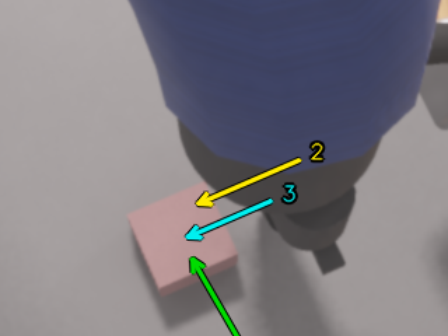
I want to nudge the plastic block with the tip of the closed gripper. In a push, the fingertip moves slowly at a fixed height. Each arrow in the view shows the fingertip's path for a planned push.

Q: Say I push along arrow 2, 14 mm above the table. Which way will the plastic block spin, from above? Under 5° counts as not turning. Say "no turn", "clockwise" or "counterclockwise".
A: counterclockwise
